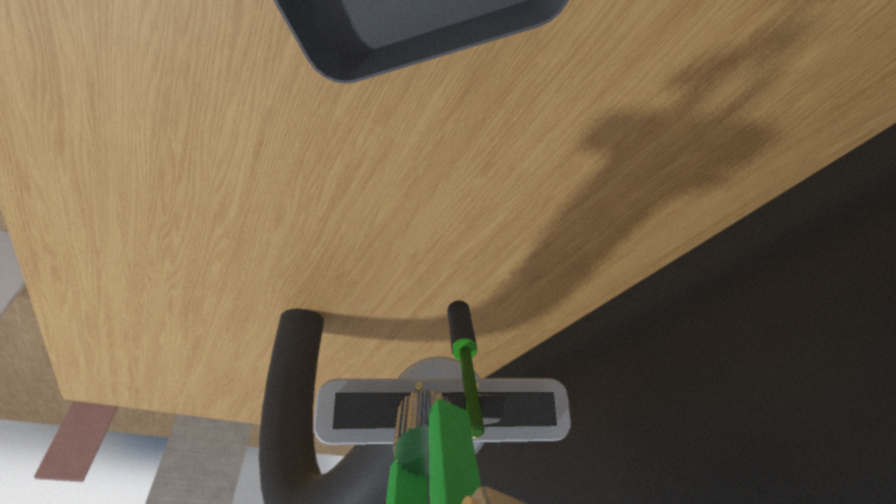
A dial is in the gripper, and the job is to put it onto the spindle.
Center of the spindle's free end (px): (477, 433)
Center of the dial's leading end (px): (426, 413)
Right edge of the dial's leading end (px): (452, 411)
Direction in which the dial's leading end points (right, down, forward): [-0.03, -0.31, 0.95]
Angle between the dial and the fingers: 2°
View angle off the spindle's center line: 43°
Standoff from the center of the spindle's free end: 2.9 mm
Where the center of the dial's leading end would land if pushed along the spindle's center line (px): (426, 408)
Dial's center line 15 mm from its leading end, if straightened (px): (426, 446)
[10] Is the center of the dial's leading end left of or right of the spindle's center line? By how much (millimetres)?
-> Left, 17.8 mm
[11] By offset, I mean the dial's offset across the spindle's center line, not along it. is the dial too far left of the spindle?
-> yes
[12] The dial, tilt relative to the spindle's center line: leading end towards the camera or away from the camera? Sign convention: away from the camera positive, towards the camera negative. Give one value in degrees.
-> +2
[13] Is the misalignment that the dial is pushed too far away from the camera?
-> No
